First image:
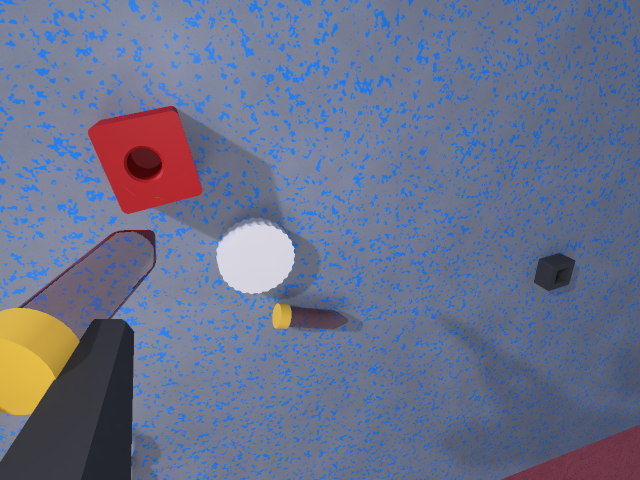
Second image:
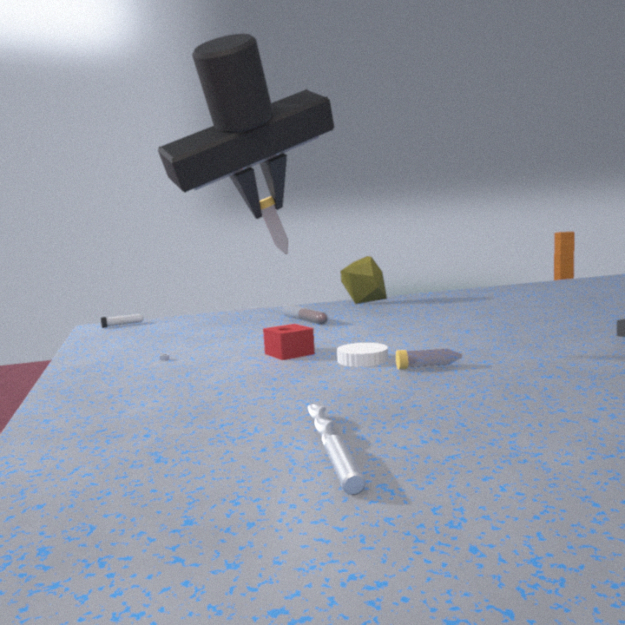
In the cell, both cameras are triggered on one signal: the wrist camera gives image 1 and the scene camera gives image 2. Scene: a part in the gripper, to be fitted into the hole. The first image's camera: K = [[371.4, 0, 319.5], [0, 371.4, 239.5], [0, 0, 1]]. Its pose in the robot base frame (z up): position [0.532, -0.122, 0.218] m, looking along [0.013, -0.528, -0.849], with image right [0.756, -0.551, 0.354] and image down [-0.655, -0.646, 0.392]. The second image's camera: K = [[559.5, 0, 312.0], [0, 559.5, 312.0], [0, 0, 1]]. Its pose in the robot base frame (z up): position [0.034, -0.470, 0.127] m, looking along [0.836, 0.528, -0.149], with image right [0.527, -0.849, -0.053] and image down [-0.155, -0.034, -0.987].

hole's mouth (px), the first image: [144, 164]
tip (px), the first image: [149, 235]
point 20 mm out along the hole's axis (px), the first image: [142, 175]
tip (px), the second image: [286, 253]
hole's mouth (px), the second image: [286, 328]
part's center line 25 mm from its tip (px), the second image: [276, 230]
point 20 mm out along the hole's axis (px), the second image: [284, 309]
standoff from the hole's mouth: 76.3 mm
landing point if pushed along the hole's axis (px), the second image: [291, 328]
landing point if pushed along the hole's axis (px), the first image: [155, 174]

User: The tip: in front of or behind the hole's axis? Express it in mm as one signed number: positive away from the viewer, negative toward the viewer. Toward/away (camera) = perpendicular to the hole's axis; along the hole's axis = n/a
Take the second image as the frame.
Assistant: -3.4

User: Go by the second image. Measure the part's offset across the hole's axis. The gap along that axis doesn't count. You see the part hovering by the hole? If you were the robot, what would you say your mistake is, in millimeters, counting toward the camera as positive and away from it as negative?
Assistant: +3.4 mm

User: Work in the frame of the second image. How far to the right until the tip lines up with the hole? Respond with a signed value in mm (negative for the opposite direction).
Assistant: -5.2

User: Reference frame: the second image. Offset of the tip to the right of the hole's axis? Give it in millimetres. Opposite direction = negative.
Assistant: 5.2

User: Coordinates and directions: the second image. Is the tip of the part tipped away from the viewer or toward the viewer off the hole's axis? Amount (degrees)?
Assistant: 7° away

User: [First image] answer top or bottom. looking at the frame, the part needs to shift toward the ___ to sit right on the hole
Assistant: top
